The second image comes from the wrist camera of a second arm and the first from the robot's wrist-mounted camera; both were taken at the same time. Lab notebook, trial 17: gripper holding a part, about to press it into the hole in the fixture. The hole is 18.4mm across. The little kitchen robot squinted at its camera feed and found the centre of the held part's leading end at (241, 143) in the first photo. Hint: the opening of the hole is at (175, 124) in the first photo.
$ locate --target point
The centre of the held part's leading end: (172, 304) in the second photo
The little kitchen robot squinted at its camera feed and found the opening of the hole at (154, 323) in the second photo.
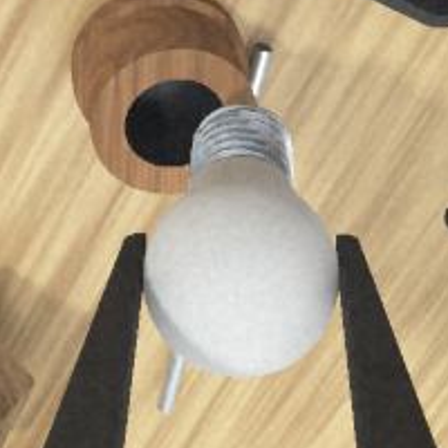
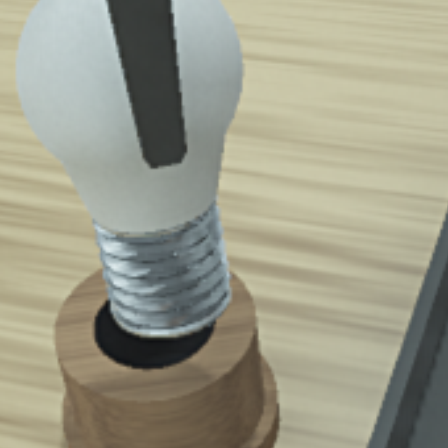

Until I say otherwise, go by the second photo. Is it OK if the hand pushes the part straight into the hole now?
Not yet. Swing the part's back end 11° to the near side, pivoting on its leading end. Shift the part 3.0 mm left and 9.4 mm to the far side. Then slide it straight in.
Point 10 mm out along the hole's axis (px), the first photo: (184, 154)
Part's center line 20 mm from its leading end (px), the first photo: (241, 213)
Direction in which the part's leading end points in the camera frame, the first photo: [0.00, -0.48, 0.88]
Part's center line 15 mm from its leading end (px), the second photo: (155, 210)
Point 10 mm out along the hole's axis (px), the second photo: (145, 275)
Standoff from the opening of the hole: 12.8 mm
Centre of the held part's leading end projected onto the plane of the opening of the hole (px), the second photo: (182, 365)
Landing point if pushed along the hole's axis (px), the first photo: (227, 106)
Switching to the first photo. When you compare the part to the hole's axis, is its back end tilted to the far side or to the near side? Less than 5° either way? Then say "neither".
neither
